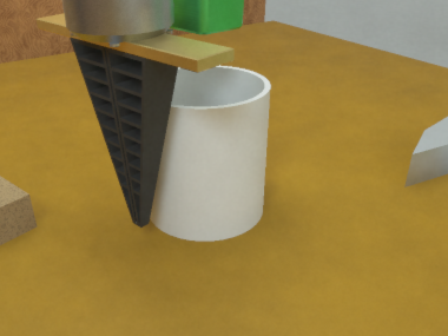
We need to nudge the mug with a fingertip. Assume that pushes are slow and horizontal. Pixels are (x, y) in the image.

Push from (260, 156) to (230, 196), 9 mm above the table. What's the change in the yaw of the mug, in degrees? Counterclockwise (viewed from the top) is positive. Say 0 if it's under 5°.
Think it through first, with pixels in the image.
In the image, it goes mostly down.
The center of mass is at (201, 155). Projected to the push's height, it's at (201, 192).
The push's line passes right of the center of mass.
Pushing down, right of the center of mass, turns it clockwise.
Answer: -20
